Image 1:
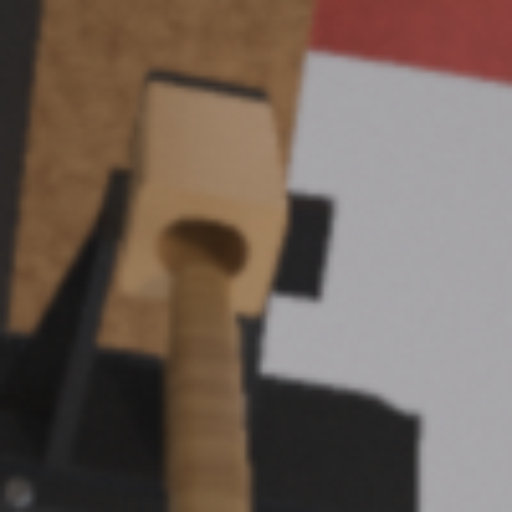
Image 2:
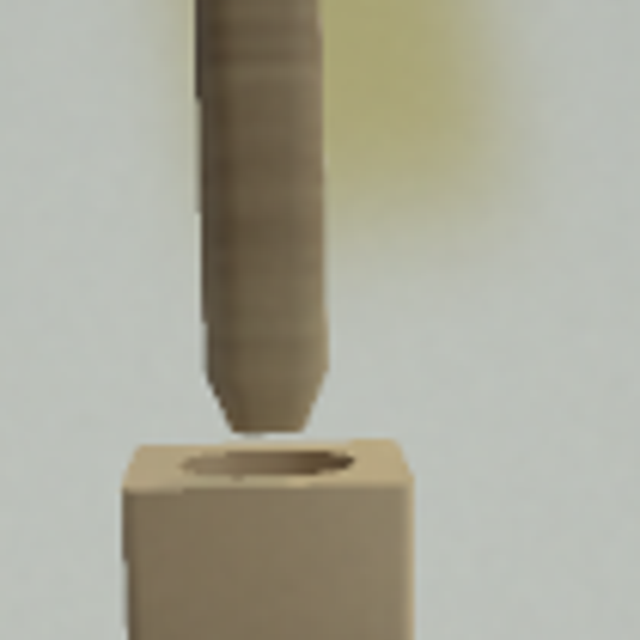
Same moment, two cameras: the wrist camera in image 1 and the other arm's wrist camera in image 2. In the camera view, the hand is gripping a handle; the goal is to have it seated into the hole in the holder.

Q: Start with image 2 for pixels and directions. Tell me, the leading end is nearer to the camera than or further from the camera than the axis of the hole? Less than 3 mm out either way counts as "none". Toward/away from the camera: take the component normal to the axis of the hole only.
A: none
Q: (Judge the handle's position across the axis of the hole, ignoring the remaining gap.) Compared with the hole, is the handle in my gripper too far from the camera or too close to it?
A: It's too close to the camera.
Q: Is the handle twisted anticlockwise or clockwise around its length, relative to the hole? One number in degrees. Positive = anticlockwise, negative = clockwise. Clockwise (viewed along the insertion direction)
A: +4
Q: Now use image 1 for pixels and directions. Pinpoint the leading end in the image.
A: (200, 275)
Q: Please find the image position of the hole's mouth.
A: (202, 250)
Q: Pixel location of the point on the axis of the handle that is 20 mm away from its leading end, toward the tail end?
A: (203, 357)
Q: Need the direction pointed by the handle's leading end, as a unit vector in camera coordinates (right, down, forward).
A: [-0.02, -0.61, 0.79]
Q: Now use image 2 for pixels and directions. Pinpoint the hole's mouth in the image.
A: (266, 463)
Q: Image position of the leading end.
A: (268, 430)
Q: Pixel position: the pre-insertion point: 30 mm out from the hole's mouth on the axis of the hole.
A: (256, 18)
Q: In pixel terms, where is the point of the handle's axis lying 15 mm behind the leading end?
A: (262, 204)
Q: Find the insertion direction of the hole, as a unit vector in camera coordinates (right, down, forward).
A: [0.02, 0.98, 0.21]
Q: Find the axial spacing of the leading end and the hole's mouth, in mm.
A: 2.7
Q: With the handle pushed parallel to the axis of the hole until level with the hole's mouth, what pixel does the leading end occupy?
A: (268, 469)
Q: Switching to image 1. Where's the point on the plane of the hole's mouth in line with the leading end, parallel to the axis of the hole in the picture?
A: (200, 265)
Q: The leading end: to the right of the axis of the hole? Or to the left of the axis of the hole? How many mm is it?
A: 0.4 mm left
